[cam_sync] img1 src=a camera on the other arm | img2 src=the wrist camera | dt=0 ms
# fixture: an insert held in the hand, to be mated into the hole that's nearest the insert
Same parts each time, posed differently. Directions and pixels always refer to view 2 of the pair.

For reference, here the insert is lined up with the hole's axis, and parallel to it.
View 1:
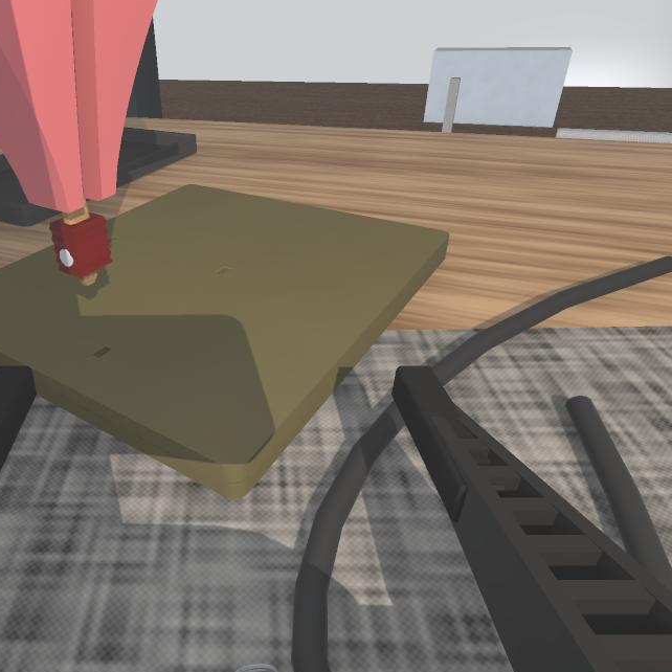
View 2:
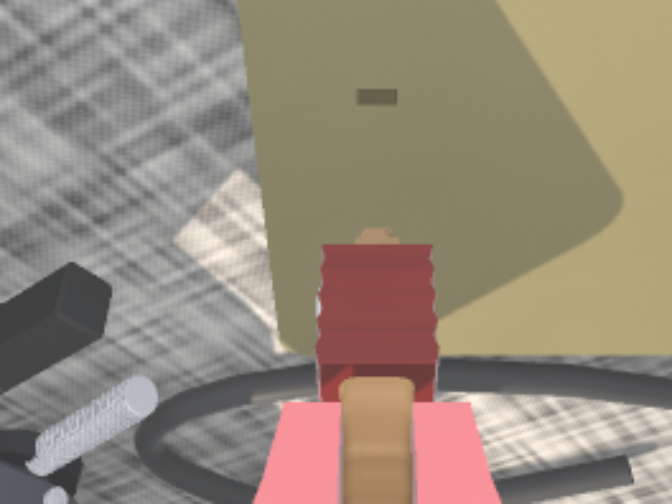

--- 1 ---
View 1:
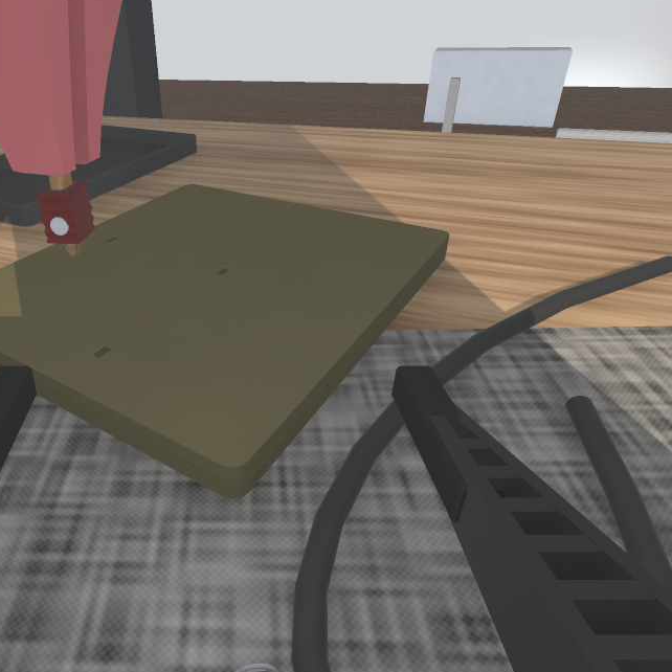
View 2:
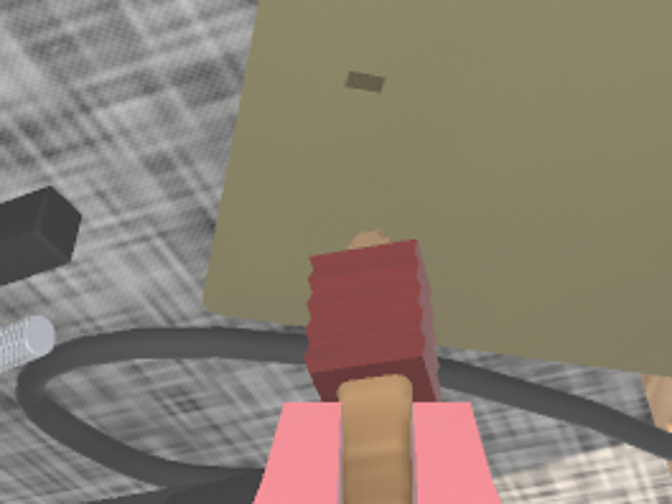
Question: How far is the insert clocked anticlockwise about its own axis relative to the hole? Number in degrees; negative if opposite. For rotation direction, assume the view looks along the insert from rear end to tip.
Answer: 25.9
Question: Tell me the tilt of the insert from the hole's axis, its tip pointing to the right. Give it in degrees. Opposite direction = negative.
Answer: -1.3
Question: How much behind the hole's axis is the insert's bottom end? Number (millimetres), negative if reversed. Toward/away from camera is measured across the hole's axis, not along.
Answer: -3.1
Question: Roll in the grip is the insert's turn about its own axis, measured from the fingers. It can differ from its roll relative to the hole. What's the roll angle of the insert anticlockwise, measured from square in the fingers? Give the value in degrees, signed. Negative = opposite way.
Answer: 12.2
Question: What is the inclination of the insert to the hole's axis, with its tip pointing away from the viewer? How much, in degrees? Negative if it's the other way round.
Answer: 1.2
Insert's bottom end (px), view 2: (370, 235)
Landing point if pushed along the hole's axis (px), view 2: (371, 65)
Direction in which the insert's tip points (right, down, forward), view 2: [-0.03, -0.59, 0.81]

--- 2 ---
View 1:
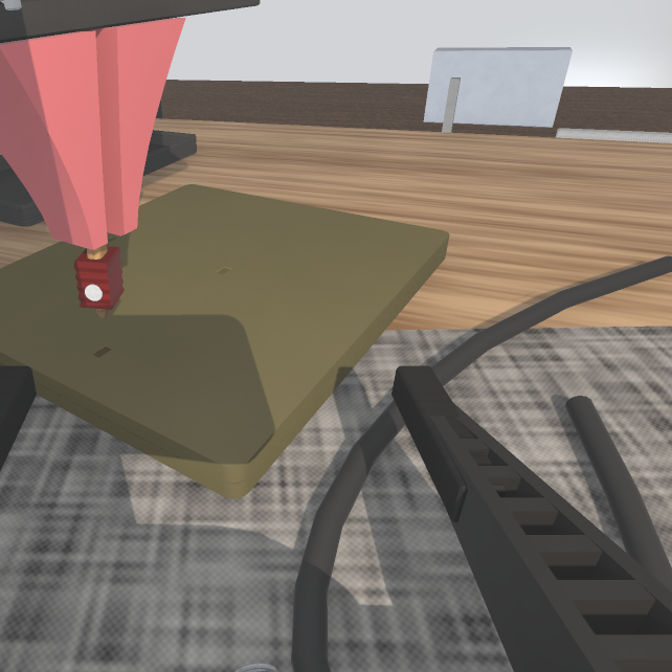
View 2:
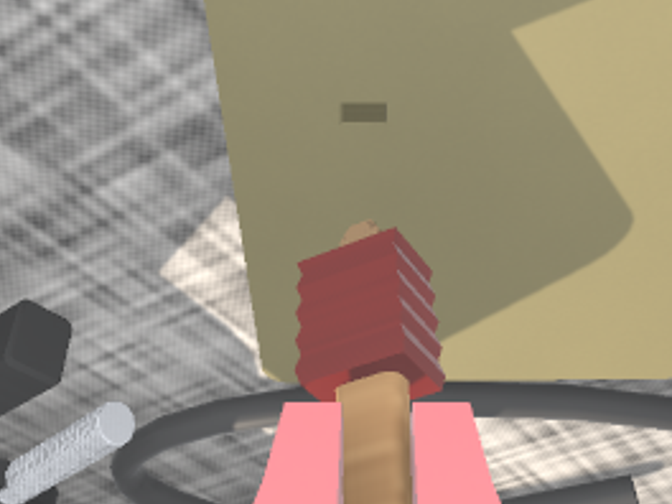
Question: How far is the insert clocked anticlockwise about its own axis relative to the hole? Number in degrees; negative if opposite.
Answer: 27.5
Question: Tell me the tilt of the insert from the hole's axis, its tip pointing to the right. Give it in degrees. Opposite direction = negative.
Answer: -2.5
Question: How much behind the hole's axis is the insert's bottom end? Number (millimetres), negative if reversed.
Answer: 3.8
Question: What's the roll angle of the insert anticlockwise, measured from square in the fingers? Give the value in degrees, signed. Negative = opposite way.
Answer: 27.4
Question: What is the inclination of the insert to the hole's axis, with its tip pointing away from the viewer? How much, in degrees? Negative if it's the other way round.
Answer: -2.2
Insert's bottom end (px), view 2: (363, 225)
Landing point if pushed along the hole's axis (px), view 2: (363, 138)
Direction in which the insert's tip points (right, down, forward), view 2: [-0.06, -0.64, 0.76]

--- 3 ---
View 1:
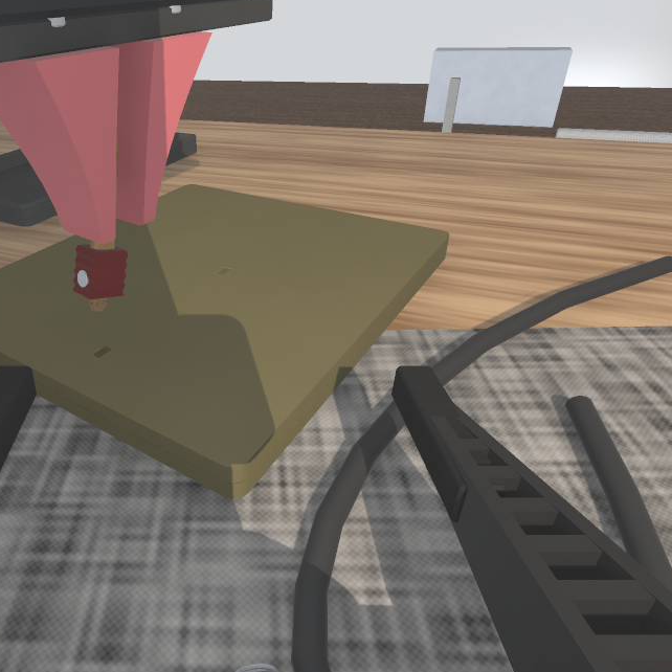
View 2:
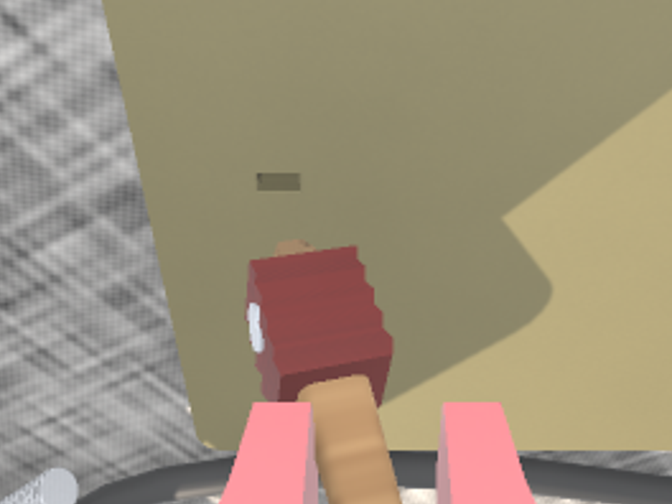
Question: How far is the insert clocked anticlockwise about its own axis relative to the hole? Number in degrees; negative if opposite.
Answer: -7.9
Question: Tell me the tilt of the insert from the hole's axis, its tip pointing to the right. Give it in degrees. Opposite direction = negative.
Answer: -17.5
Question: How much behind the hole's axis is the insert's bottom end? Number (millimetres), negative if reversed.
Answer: -2.4
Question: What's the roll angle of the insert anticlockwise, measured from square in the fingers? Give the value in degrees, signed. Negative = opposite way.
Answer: -8.1
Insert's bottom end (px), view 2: (289, 244)
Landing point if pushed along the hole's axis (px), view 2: (298, 170)
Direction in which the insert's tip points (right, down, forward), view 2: [-0.30, -0.55, 0.78]

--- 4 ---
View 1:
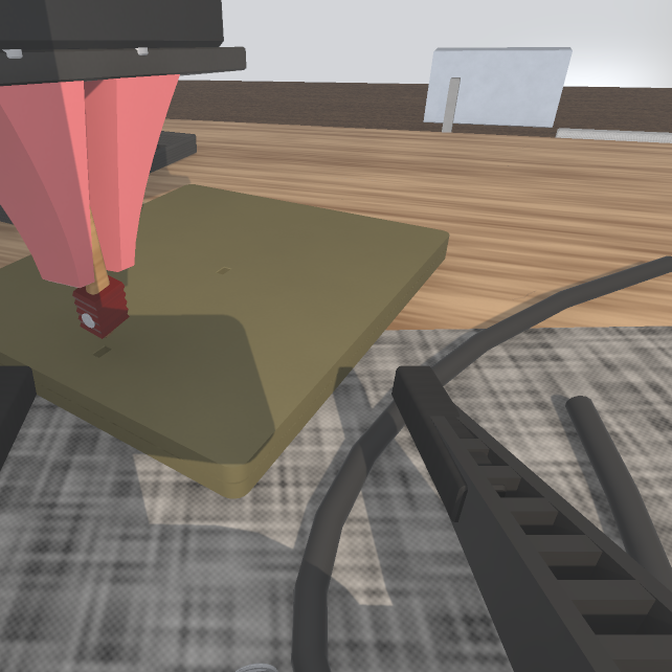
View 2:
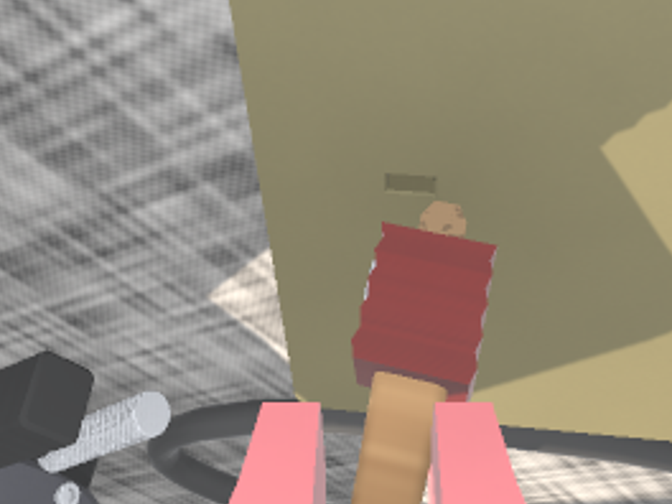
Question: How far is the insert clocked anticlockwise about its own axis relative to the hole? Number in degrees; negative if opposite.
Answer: 0.0
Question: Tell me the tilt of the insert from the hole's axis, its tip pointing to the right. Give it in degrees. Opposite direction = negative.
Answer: 8.1
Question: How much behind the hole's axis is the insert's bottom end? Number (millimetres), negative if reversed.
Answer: -1.1
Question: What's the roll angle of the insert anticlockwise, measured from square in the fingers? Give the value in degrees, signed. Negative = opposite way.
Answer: 1.8
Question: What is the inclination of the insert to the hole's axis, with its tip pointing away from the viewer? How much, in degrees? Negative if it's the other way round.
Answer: -8.8
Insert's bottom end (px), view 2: (447, 206)
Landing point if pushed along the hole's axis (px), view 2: (448, 181)
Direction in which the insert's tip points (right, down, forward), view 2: [0.23, -0.77, 0.59]

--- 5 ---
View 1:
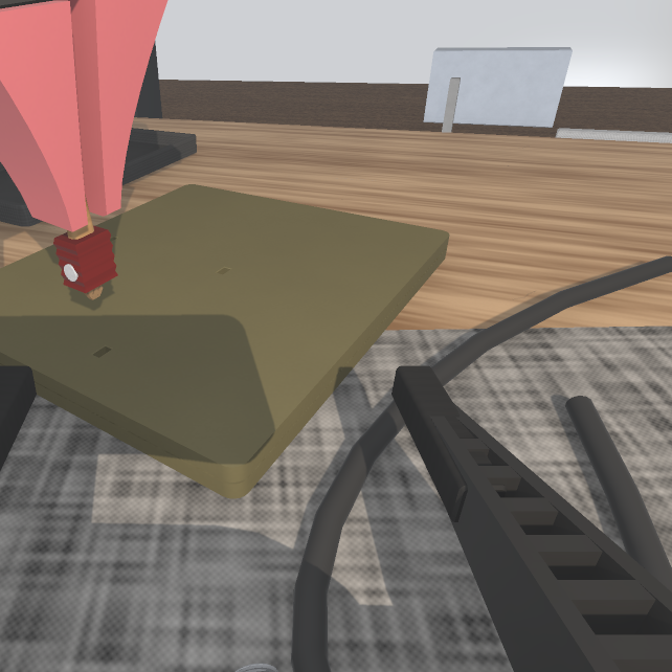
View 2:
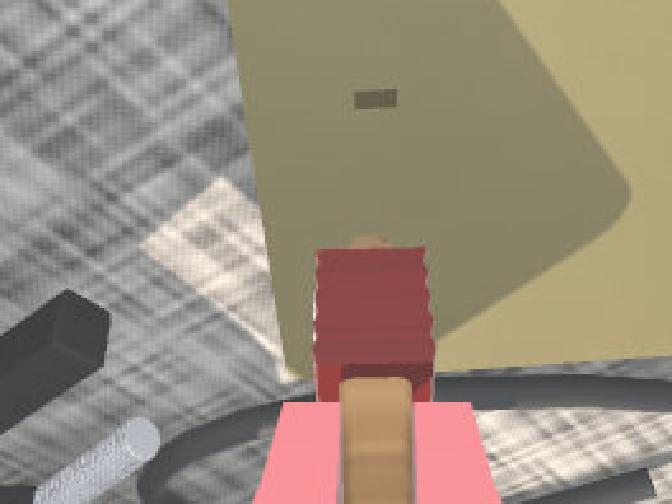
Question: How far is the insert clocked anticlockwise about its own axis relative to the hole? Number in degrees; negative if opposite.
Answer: -1.8
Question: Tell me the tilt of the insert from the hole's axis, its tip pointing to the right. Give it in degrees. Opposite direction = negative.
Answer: 1.2
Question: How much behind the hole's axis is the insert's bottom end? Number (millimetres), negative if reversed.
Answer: 3.4
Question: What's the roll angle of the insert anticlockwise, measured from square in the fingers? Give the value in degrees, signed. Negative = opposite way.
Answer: 0.1
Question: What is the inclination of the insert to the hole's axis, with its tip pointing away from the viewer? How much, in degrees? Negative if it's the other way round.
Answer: 0.2
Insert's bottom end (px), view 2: (369, 239)
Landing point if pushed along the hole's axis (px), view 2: (362, 123)
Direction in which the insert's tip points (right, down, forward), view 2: [-0.03, -0.57, 0.82]
